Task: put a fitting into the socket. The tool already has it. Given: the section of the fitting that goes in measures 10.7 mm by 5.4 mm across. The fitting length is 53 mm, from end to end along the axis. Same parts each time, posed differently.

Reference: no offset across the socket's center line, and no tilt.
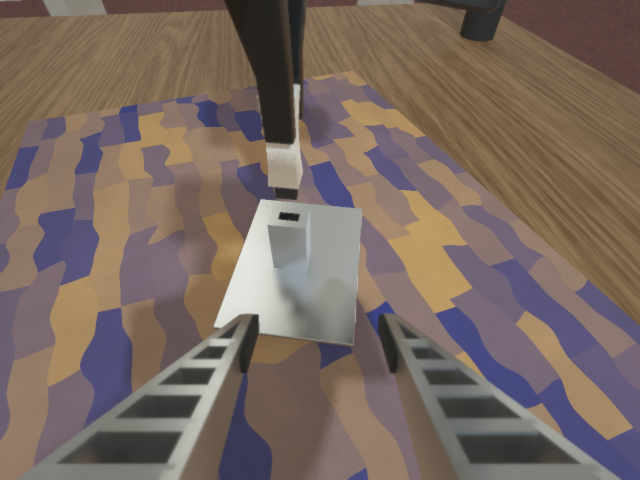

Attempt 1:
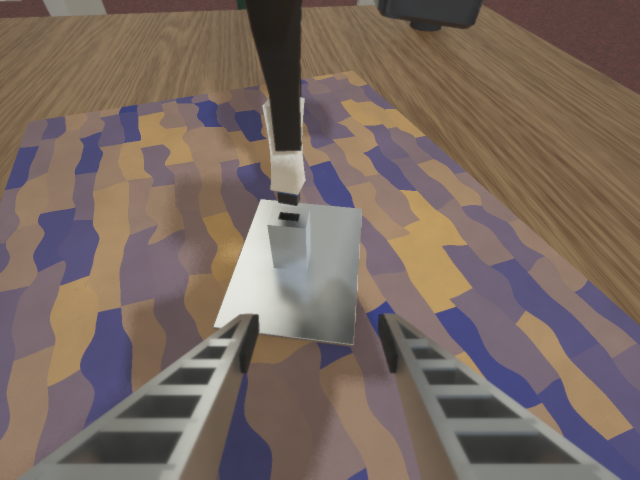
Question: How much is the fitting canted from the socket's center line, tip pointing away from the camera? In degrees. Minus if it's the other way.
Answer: -5
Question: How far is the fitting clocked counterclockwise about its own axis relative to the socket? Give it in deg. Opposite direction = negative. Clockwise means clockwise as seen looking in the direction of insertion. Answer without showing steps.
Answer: -7
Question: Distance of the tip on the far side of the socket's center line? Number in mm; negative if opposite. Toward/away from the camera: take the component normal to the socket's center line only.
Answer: 5.4
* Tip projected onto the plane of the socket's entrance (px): (289, 209)

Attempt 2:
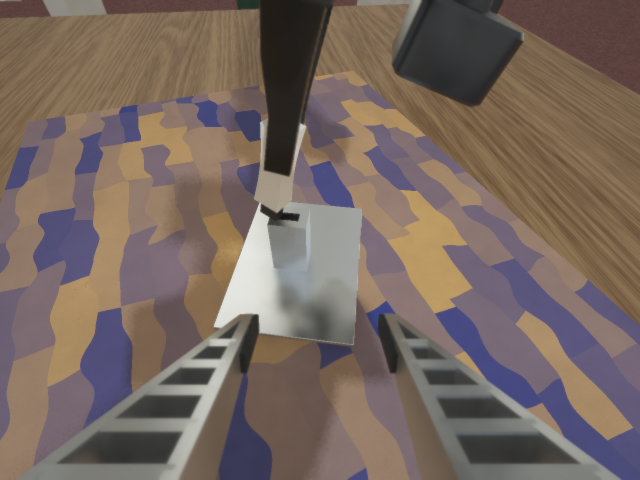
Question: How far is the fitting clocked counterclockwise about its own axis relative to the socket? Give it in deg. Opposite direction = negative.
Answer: -24
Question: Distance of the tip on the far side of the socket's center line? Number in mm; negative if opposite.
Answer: 1.9
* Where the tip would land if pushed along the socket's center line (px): (271, 216)

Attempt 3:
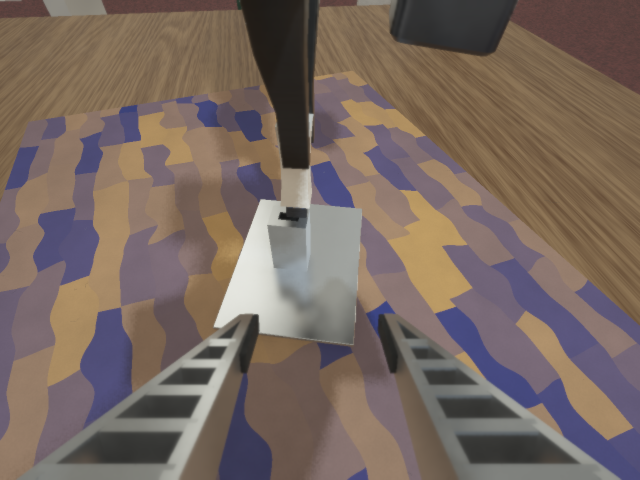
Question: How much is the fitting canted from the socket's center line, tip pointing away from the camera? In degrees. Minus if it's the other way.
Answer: -1
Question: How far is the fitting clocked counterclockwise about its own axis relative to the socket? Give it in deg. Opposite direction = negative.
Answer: 3
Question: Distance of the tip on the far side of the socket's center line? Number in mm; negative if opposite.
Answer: -0.8
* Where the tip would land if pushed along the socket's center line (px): (297, 217)

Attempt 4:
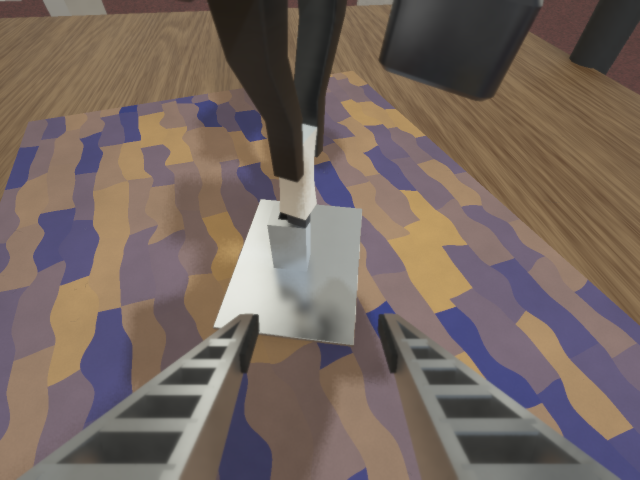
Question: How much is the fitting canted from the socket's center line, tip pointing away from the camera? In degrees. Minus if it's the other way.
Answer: 0
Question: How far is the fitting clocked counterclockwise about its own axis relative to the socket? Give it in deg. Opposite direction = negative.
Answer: -17
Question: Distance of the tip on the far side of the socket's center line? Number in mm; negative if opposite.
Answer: -5.1
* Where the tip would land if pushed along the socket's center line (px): (299, 222)

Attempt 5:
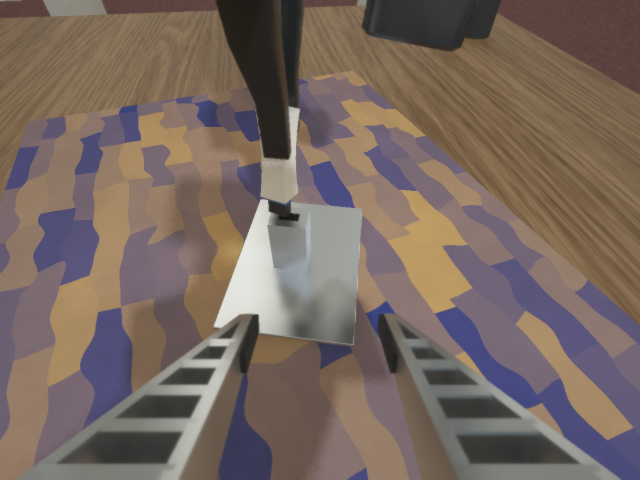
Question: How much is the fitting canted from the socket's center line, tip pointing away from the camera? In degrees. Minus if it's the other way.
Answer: -11
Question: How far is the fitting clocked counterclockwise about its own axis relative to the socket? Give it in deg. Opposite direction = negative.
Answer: -19
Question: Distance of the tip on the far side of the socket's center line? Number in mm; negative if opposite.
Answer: 1.2
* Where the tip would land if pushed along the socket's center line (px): (280, 215)

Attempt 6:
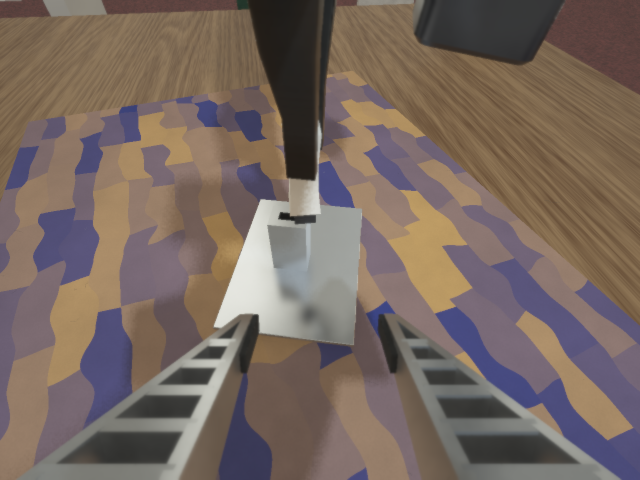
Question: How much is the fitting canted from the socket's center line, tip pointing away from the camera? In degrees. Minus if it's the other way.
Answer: 3
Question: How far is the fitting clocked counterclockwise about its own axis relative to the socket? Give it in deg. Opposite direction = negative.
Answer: 14
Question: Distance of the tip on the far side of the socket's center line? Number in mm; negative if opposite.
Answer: -9.7
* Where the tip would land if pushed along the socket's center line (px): (305, 228)

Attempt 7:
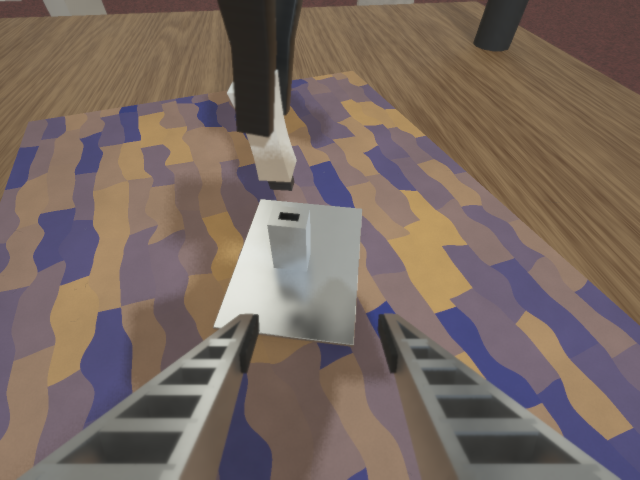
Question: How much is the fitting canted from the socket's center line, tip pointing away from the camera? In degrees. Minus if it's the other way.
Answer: 8
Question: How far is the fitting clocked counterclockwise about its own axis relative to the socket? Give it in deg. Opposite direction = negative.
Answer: -3
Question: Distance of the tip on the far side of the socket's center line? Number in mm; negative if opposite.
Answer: -4.3
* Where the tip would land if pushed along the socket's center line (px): (286, 222)
